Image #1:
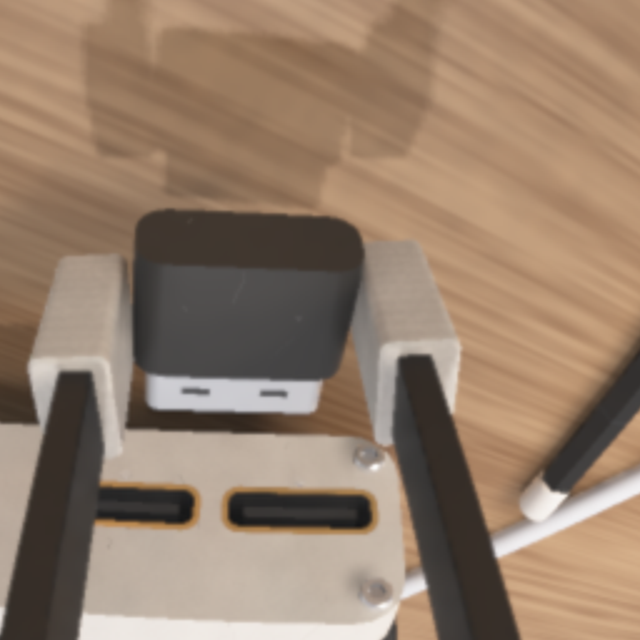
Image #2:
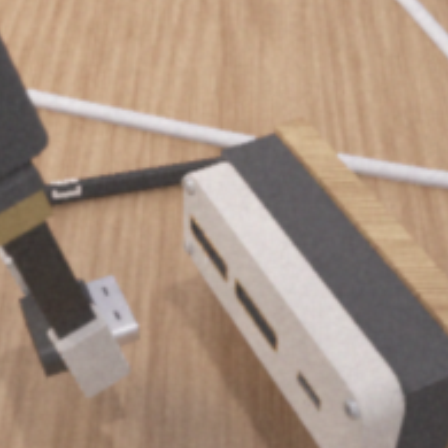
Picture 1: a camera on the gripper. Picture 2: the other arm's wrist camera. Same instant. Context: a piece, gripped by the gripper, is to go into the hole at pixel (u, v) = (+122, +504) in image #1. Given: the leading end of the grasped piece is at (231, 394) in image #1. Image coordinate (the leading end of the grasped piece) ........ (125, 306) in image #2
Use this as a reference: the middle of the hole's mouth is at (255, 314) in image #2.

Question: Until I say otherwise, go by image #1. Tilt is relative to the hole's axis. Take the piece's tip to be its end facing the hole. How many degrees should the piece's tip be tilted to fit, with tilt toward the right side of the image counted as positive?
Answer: 5.0°

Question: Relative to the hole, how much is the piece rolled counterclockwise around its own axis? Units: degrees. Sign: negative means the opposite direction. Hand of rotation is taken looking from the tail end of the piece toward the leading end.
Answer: 3.8

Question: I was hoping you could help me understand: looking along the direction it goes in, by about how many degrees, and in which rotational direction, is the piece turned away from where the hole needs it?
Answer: 3.8° counterclockwise

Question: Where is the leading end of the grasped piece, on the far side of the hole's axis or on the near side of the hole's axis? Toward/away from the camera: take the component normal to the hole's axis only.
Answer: Near side

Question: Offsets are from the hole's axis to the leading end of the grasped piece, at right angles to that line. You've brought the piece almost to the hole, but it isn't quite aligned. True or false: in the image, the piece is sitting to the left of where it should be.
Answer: False

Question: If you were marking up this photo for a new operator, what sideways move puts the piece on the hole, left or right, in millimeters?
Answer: Left, 20 mm

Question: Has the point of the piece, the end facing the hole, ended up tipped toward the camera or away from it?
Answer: Toward the camera
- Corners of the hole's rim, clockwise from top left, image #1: (55, 483), (195, 490), (193, 525), (49, 517)
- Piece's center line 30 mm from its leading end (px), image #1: (250, 242)
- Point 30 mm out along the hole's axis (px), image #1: (104, 406)
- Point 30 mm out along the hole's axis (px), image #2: (169, 347)
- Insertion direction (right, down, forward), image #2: [0.88, -0.31, 0.36]
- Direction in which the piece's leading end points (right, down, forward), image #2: [0.92, -0.29, 0.27]
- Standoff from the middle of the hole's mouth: 36 mm
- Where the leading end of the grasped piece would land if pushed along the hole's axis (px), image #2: (225, 270)
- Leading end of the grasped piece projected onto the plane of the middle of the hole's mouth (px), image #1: (232, 512)

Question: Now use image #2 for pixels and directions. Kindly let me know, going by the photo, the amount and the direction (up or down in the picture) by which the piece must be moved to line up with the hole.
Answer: Down, 17 mm

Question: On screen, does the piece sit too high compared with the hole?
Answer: Yes
